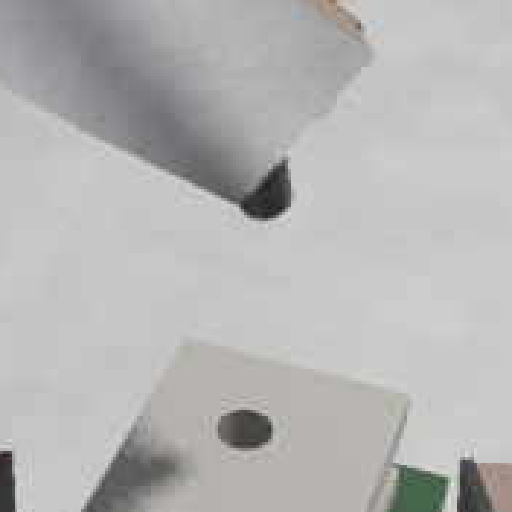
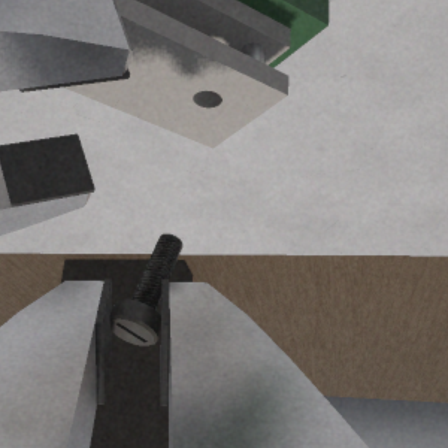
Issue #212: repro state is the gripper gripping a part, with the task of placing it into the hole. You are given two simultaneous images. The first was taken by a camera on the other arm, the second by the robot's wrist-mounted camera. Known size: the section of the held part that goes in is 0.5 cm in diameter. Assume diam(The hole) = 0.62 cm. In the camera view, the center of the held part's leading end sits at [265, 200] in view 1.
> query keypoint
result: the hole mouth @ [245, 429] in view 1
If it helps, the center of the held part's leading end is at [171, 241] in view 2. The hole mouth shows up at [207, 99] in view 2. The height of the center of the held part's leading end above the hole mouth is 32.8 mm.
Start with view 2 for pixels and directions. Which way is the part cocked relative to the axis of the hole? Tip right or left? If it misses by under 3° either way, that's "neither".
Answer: Right

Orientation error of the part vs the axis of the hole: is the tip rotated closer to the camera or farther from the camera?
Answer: Farther

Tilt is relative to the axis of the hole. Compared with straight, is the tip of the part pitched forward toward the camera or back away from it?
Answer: The tip is pitched back away from the camera.
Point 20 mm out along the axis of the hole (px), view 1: [251, 283]
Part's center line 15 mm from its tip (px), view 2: [143, 305]
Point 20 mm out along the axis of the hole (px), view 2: [199, 184]
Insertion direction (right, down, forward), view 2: [0.10, -0.92, 0.37]
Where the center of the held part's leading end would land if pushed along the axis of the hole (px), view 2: [186, 97]
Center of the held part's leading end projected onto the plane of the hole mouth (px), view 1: [252, 458]
